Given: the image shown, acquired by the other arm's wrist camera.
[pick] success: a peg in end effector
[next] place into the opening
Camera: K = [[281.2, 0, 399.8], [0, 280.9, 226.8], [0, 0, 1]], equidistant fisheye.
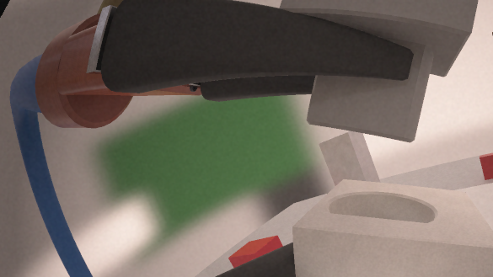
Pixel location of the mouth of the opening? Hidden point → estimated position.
(382, 206)
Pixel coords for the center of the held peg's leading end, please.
(359, 132)
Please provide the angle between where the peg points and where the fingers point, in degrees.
90
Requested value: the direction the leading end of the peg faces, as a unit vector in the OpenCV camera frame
[-0.21, 0.93, 0.30]
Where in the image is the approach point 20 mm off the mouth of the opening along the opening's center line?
(386, 155)
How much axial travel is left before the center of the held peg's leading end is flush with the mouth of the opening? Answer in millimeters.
28 mm
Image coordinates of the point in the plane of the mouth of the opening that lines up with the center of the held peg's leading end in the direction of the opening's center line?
(355, 211)
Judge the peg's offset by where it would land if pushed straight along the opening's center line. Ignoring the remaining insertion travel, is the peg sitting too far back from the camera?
No.
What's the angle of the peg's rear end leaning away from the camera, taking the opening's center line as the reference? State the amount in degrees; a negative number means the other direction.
3
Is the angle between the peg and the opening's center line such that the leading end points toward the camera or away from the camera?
toward
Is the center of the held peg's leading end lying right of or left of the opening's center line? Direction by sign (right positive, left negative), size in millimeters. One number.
-10
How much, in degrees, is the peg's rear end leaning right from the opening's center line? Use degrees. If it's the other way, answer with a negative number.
7
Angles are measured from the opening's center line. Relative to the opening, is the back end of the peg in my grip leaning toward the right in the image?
Yes
